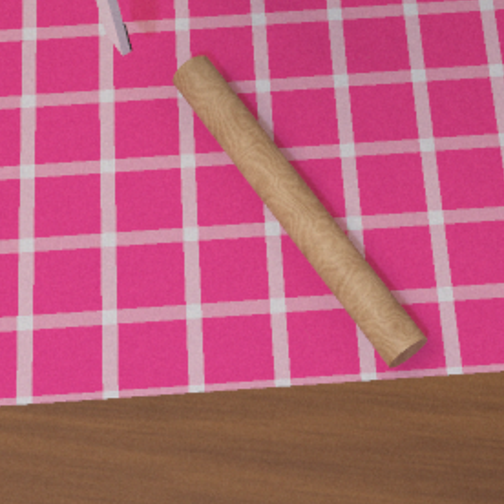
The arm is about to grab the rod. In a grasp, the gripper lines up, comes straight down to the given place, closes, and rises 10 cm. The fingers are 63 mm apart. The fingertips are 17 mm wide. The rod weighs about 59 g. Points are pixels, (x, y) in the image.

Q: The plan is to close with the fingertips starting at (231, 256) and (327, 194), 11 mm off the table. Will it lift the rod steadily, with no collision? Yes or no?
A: Yes
